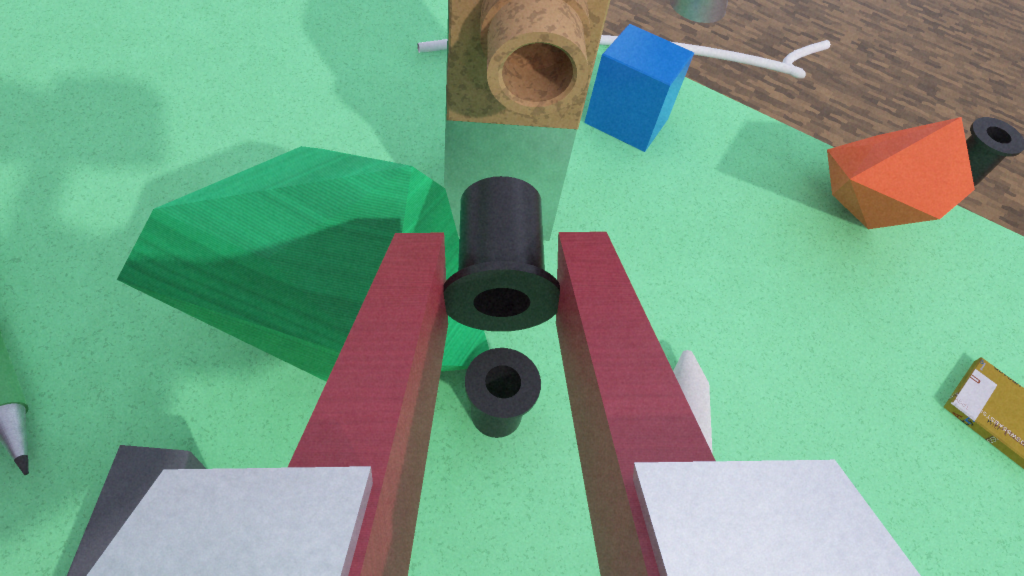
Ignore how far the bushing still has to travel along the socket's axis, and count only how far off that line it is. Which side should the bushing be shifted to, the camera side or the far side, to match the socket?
The camera side, 1 mm.

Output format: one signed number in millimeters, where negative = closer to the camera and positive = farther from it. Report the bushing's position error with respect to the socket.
1

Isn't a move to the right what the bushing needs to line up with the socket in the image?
Yes
